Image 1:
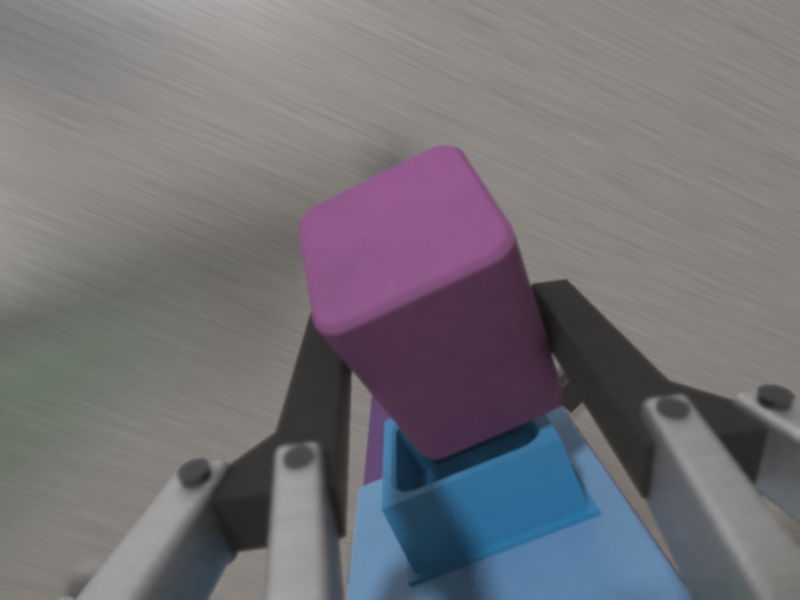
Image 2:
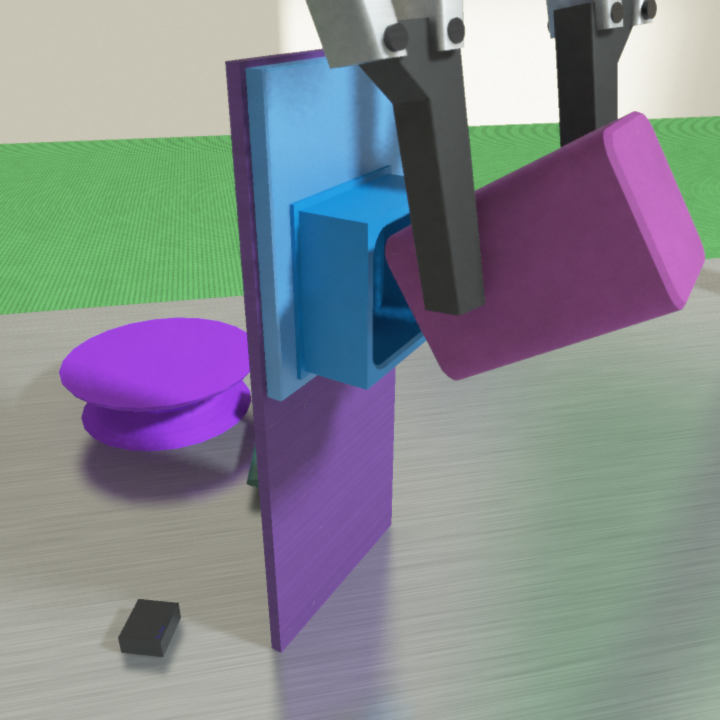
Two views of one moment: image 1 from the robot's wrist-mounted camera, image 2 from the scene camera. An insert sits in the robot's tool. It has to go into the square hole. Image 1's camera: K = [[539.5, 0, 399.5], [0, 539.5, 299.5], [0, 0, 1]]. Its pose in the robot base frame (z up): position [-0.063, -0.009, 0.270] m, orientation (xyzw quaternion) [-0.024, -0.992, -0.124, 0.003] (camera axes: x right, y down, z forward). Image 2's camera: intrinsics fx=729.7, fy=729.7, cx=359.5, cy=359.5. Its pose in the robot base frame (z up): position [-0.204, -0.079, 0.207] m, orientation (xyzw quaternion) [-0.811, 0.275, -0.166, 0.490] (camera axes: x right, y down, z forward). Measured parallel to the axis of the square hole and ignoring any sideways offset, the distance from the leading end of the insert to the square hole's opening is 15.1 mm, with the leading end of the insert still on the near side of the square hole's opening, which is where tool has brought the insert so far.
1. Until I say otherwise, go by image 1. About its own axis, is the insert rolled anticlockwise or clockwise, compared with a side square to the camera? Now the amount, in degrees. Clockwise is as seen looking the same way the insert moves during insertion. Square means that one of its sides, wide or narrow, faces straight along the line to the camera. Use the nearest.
Clockwise, 4°
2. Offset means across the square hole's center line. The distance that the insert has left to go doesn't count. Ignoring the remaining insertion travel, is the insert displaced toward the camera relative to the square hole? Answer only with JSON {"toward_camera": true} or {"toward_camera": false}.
{"toward_camera": true}
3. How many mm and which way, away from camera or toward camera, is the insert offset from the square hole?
4.3 mm toward the camera.
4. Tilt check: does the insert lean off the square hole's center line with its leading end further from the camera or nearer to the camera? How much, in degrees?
Further, 32°
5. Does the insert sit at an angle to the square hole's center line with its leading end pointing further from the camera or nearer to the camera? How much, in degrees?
Further, 32°
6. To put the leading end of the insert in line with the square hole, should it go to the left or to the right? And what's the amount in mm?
Left, 9.1 mm
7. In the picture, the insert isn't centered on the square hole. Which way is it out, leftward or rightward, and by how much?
Rightward, 9.1 mm
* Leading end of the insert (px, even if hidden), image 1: (470, 375)
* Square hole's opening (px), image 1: (458, 428)
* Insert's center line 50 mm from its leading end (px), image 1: (403, 248)
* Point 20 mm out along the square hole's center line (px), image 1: (430, 367)
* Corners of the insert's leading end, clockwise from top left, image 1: (393, 352), (508, 300), (565, 403), (427, 462)
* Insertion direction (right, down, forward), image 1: [0.40, 0.89, 0.23]
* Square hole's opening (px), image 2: (410, 282)
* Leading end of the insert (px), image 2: (445, 292)
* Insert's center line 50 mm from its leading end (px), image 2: (633, 214)
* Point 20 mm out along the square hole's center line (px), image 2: (476, 297)
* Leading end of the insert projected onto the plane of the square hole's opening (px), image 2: (394, 280)
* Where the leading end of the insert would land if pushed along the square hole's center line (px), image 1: (491, 422)
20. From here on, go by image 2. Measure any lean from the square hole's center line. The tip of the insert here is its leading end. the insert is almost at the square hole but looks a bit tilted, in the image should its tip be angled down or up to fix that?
its tip should be angled up.
